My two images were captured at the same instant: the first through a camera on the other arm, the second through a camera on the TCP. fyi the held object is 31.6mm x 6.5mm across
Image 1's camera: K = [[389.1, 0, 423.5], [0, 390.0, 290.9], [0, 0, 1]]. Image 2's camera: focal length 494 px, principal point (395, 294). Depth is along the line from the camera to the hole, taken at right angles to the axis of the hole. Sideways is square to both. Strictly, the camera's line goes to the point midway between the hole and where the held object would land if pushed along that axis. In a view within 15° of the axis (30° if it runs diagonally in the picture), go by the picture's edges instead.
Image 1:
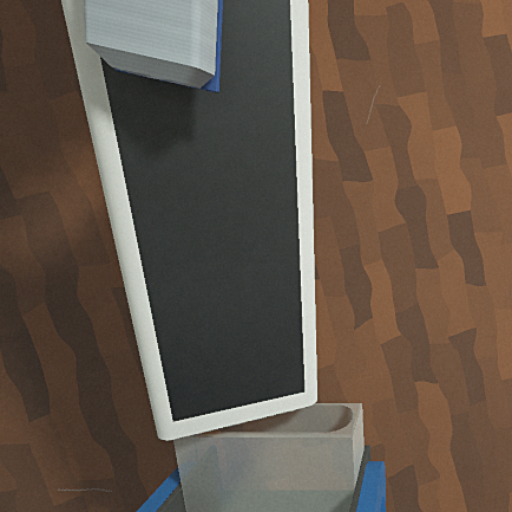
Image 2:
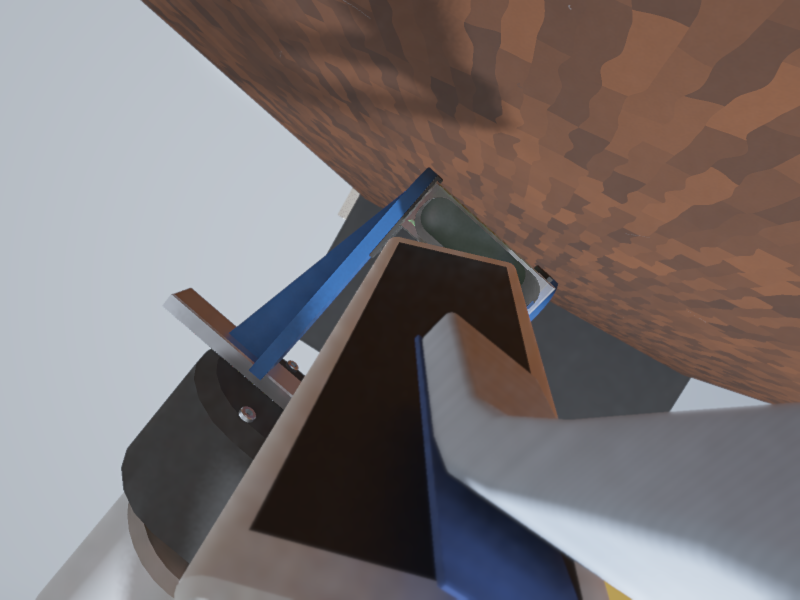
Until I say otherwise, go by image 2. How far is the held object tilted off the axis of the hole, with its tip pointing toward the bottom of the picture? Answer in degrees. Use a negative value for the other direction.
-9
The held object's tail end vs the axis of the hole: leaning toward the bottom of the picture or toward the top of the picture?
down
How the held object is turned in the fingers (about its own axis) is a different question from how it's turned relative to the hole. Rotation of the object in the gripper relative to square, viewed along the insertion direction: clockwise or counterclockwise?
Counterclockwise
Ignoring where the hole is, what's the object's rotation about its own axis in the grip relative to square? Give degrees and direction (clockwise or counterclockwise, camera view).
29° counterclockwise
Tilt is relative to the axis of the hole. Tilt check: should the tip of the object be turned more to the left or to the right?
left
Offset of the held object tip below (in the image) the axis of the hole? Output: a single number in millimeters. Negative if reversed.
0.8
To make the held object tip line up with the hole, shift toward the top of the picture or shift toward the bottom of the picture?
up
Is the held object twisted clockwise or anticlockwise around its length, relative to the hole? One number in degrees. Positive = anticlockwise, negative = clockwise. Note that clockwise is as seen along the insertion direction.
29
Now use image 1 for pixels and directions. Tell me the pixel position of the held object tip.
(244, 415)
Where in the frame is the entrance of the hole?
(274, 417)
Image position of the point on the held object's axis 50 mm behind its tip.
(218, 181)
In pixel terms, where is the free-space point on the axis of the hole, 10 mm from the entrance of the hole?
(270, 378)
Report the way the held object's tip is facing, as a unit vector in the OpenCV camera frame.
[-0.08, 0.92, 0.38]
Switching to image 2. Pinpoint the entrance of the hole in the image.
(477, 256)
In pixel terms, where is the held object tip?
(450, 261)
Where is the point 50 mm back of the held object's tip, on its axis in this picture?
(437, 360)
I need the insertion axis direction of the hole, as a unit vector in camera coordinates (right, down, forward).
[0.11, -0.20, 0.97]
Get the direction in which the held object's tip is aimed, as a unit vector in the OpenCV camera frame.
[0.14, -0.35, 0.93]
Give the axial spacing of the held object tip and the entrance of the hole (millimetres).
3.7 mm
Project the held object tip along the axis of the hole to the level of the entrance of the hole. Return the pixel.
(450, 259)
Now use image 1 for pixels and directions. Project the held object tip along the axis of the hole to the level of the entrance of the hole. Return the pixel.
(246, 430)
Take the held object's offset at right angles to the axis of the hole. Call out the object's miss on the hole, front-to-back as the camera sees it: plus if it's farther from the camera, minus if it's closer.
-2.6 mm
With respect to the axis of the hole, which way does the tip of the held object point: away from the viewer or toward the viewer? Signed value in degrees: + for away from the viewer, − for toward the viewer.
9
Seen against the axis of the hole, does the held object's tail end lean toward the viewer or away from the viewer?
toward
